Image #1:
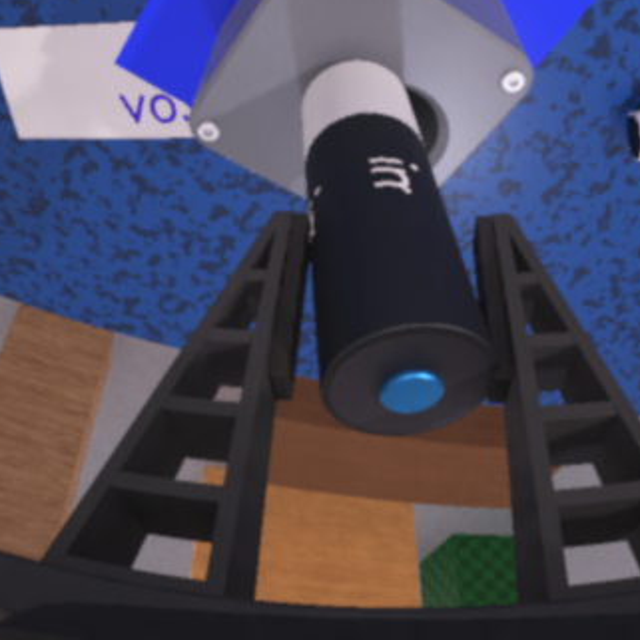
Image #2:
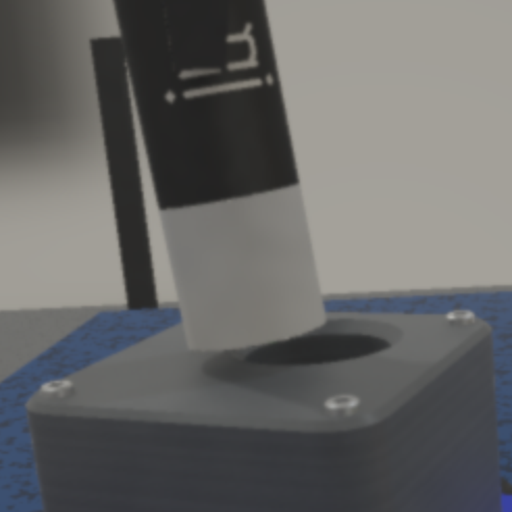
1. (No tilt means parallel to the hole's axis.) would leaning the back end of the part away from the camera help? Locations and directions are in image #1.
yes
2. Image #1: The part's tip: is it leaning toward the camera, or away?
away
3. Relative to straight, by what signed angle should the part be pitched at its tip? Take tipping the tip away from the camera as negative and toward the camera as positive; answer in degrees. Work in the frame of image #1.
+5°
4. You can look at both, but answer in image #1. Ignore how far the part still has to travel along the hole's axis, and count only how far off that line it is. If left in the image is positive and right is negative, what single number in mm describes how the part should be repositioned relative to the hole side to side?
-5.7 mm
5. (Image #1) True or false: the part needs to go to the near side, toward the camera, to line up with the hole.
False
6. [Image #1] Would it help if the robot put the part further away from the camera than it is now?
Yes
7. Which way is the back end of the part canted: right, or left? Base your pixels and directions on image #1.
It's canted right.
